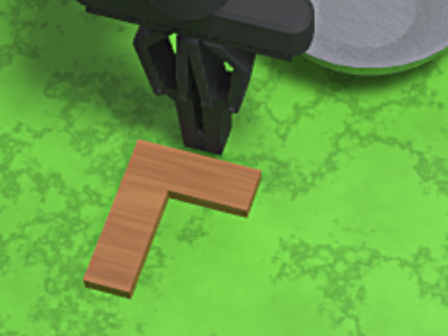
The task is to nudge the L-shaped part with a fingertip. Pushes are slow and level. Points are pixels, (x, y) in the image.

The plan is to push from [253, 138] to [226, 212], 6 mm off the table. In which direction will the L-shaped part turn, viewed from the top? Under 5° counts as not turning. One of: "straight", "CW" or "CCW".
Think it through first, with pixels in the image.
In the image, it goes mostly down.
The center of mass is at [161, 206].
The push's line passes right of the center of mass.
Pushing down, right of the center of mass, turns it clockwise.
Answer: CW
